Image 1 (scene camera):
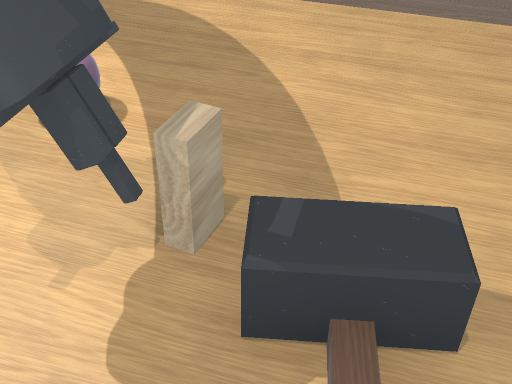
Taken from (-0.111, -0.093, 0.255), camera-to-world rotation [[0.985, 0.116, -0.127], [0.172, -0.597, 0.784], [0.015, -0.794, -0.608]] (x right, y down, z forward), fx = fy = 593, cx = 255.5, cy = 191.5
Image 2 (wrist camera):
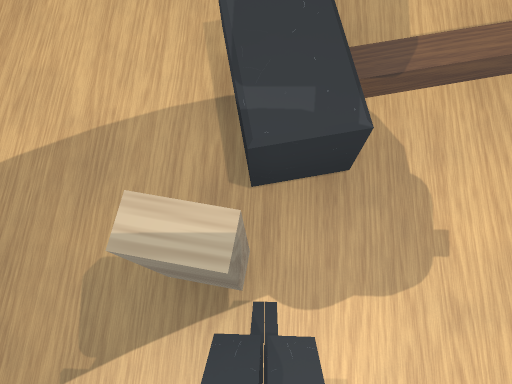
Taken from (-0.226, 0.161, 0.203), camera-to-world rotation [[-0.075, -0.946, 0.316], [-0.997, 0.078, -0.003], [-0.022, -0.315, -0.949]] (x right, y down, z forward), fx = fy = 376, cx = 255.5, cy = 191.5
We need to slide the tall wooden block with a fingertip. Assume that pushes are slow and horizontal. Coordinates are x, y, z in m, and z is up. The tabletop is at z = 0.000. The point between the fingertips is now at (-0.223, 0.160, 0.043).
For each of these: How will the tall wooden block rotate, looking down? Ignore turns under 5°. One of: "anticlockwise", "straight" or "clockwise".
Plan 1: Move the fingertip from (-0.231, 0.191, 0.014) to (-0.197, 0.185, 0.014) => anticlockwise
